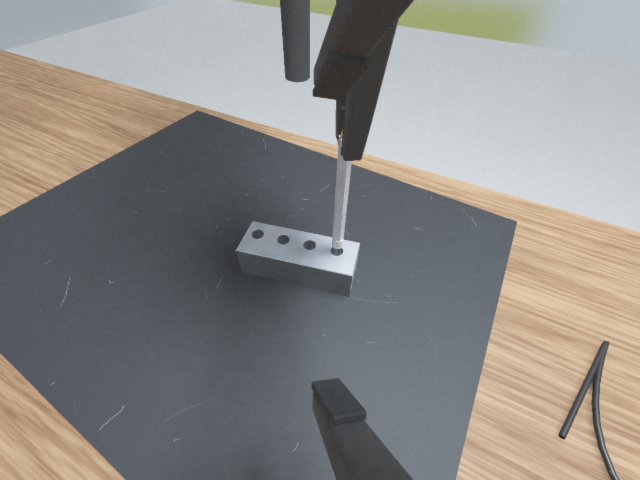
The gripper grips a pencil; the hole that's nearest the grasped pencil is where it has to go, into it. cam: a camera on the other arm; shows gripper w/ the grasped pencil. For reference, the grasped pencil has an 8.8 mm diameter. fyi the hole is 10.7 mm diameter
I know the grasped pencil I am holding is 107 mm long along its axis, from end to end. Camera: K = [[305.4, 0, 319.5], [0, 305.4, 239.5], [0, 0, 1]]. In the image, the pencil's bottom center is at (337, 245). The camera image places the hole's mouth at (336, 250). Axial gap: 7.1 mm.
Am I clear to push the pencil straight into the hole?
Yes. It's lined up and straight, so slide it straight in.
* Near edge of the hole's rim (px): (336, 255)
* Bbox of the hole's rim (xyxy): [330, 245, 343, 255]
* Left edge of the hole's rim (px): (330, 250)
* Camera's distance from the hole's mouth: 25.1 cm
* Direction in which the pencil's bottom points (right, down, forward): [-0.01, 0.65, 0.76]
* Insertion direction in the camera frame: [-0.01, 0.66, 0.75]
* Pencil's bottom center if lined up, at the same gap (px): (337, 245)
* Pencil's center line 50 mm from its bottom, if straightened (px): (341, 198)
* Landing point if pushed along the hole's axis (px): (336, 251)
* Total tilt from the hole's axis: 0 degrees
